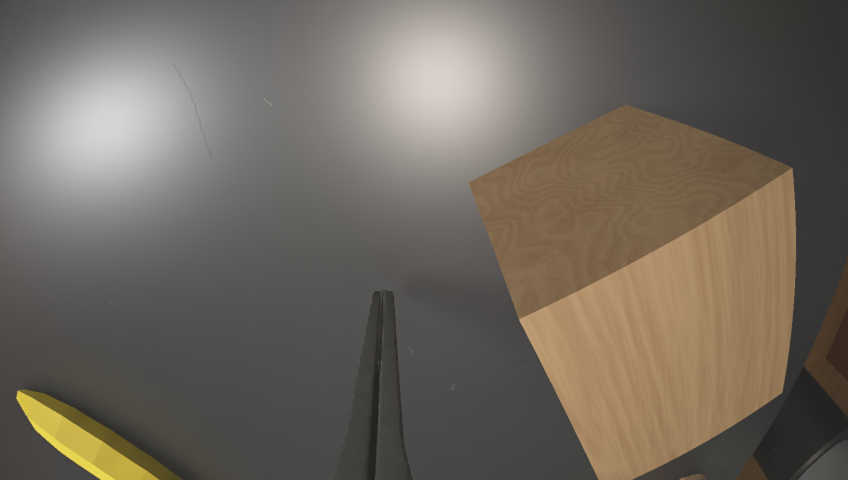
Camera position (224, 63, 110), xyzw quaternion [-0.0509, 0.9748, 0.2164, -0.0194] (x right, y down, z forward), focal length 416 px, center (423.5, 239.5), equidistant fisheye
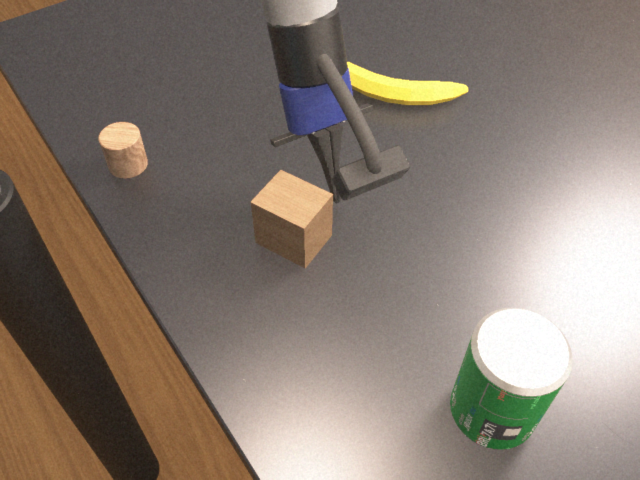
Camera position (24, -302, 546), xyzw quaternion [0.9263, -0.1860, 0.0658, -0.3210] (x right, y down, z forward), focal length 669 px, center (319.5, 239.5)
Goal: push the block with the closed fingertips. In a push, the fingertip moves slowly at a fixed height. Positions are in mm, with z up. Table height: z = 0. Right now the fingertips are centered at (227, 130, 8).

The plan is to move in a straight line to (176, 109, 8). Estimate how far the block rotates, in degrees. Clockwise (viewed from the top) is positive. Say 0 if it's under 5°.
0
